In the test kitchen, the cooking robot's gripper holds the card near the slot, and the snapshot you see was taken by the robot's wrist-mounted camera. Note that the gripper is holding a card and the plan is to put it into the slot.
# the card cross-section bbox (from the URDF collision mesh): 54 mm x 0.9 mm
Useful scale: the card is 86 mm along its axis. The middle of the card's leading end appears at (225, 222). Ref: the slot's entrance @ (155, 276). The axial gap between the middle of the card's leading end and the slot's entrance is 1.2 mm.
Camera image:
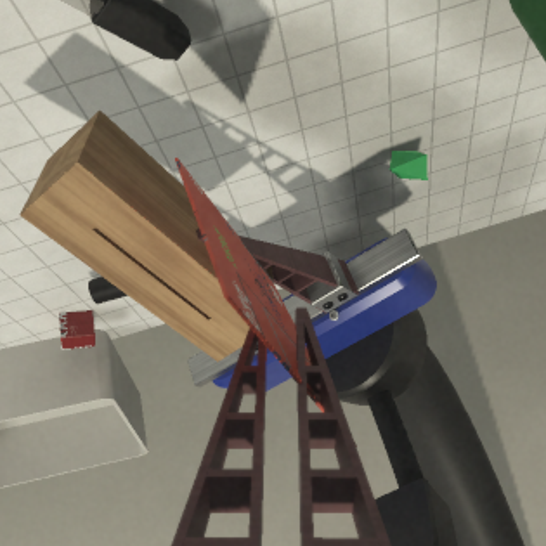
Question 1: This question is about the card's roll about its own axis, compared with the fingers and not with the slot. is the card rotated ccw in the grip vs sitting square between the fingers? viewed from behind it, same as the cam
yes
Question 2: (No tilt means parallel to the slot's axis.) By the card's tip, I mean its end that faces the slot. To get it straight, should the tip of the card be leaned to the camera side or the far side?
Lean it 13° to the camera side.
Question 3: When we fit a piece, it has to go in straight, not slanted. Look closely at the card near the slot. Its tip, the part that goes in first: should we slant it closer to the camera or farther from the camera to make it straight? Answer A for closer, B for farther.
A
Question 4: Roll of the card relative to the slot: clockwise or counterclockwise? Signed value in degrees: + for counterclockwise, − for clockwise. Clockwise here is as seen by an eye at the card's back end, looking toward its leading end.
-9
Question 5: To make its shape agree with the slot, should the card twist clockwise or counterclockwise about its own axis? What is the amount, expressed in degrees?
Counterclockwise, 9 deg
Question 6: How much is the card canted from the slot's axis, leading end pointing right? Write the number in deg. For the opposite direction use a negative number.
-11
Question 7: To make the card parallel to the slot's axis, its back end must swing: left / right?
Left
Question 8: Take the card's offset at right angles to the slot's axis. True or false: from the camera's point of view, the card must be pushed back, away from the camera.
True
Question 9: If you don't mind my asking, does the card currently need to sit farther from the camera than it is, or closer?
farther
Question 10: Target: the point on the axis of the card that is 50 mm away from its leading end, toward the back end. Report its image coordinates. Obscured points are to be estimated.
(260, 297)
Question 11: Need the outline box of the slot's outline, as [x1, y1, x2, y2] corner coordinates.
[94, 229, 209, 318]
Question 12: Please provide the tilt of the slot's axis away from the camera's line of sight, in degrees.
40 deg
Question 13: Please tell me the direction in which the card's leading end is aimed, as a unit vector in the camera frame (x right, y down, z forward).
[-0.25, -0.48, 0.84]
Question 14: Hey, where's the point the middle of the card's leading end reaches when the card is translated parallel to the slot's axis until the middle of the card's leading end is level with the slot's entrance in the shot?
(226, 220)
